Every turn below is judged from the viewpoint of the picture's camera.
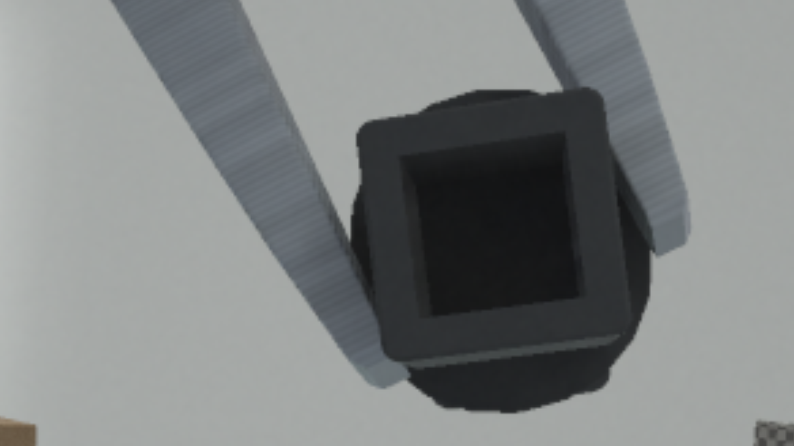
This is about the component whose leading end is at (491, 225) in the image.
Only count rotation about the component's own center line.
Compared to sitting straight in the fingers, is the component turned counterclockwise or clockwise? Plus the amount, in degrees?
clockwise, 19 degrees
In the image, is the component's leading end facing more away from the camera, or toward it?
toward
